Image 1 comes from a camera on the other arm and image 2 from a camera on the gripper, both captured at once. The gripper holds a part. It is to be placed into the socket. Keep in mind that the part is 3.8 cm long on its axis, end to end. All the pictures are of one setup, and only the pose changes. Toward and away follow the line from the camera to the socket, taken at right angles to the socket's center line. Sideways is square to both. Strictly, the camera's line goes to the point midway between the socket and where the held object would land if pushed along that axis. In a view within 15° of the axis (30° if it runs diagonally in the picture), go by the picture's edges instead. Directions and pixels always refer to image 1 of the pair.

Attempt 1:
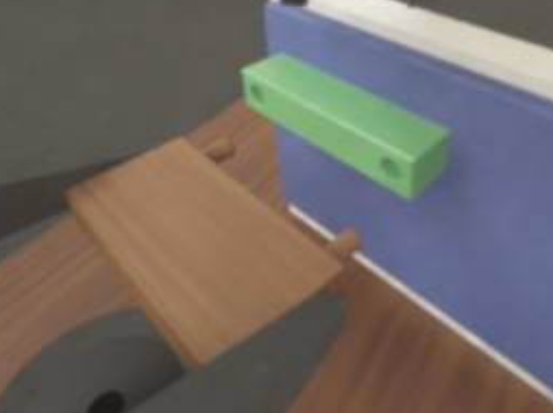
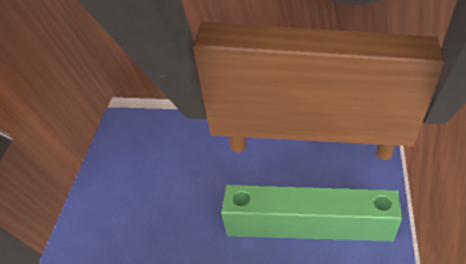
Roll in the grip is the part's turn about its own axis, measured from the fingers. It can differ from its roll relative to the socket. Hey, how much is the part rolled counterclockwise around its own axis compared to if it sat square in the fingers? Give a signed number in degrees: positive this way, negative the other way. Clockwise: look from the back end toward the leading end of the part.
0
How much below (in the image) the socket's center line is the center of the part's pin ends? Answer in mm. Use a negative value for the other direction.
8
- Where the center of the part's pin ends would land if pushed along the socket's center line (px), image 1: (319, 164)
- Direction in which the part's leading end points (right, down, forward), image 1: [0.68, -0.39, 0.61]

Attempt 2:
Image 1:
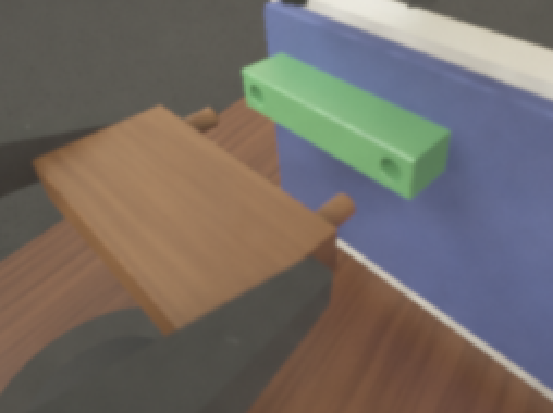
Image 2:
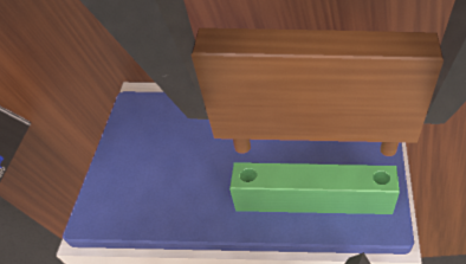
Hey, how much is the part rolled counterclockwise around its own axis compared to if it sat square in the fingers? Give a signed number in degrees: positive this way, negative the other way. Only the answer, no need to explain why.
0
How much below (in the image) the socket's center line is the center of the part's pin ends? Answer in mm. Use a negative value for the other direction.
0
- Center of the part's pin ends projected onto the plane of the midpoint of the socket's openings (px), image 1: (316, 128)
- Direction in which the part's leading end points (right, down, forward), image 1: [0.66, -0.41, 0.63]

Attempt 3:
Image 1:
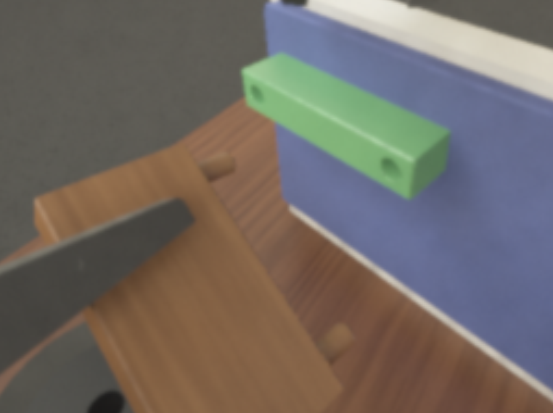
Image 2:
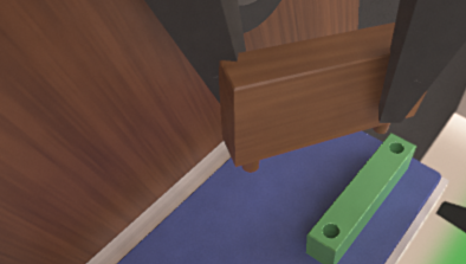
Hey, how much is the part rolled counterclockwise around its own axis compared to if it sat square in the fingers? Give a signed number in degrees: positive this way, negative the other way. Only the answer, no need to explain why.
26
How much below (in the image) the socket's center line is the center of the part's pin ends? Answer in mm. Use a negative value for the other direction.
18
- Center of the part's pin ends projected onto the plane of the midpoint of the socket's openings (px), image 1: (348, 194)
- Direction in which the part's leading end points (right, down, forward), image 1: [0.66, -0.30, 0.69]

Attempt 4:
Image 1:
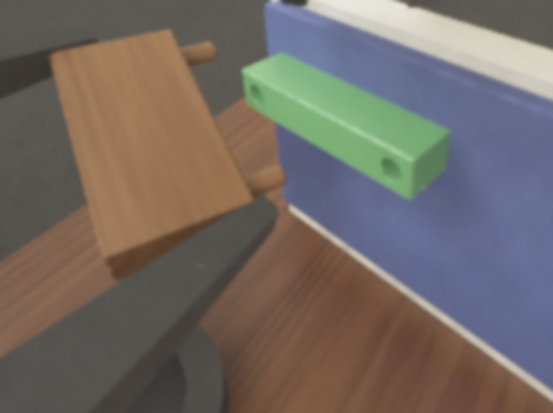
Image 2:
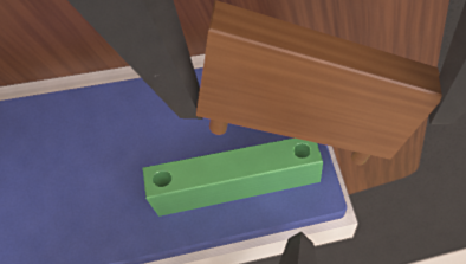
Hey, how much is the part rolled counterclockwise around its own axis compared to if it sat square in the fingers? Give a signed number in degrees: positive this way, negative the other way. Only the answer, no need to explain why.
1
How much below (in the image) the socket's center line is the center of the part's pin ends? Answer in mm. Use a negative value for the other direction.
-13
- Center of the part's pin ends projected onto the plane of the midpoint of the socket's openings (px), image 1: (266, 96)
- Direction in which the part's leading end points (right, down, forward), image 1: [0.85, -0.28, 0.44]
